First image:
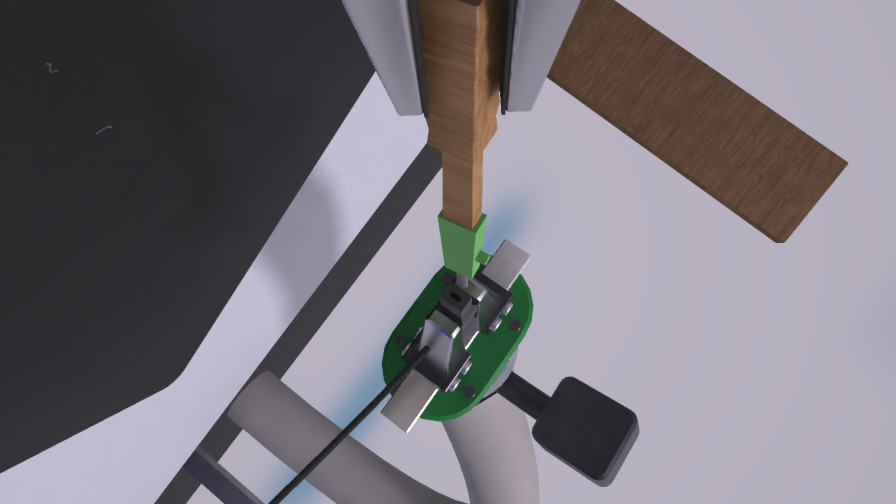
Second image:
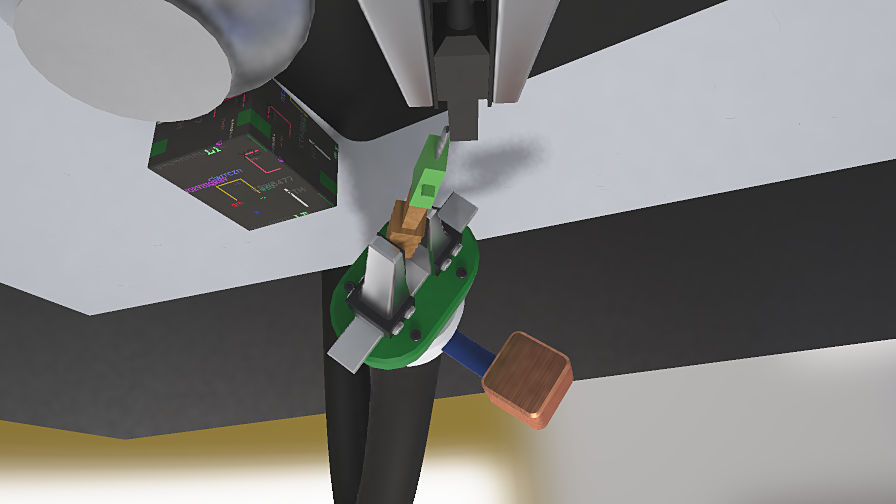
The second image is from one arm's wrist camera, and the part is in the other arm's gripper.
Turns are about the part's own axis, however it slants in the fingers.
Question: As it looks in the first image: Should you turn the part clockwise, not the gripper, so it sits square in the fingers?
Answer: No
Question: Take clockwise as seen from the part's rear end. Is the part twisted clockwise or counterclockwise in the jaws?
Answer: Clockwise
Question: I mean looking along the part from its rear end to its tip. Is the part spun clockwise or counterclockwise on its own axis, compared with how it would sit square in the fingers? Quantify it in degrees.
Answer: Clockwise, 30°
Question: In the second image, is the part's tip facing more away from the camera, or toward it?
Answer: Toward
